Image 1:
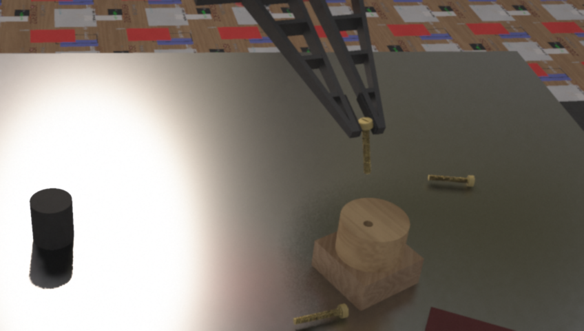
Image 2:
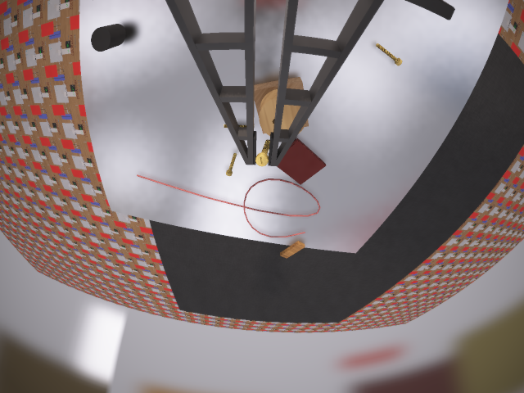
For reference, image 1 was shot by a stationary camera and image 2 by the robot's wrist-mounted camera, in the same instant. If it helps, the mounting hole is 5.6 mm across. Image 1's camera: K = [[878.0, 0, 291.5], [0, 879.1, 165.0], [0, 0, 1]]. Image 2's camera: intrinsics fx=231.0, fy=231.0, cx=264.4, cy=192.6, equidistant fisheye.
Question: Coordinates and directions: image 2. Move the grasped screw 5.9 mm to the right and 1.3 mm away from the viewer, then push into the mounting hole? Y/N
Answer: No. Tilt the grasped screw's rear end 6° to the right and 9° away from the viewer, pivoting on its tip. Then make that move, and push it straight in.
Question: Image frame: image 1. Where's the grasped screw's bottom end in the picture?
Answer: (367, 172)
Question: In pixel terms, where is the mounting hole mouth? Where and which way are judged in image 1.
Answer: (368, 223)
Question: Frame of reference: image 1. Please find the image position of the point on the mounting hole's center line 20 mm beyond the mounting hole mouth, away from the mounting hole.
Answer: (373, 195)
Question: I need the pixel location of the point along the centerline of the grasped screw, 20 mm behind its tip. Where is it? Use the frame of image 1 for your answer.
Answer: (366, 139)
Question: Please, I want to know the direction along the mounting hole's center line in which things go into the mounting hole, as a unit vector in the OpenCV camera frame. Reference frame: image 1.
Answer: [-0.10, 0.82, 0.57]
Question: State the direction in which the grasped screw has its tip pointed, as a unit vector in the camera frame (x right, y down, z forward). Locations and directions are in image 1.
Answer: [0.08, 0.87, 0.49]
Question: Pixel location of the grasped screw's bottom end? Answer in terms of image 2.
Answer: (268, 141)
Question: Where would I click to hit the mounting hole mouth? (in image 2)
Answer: (275, 121)
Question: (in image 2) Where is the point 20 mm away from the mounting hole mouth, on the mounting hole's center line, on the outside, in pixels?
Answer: (276, 132)
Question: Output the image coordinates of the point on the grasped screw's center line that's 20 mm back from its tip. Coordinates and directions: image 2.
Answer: (264, 153)
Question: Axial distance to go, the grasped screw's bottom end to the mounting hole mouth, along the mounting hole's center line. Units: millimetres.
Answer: 36.0 mm
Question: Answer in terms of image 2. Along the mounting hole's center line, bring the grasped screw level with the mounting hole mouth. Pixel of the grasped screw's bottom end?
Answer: (268, 120)
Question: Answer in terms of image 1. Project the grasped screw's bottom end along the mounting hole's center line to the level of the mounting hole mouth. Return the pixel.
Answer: (357, 224)
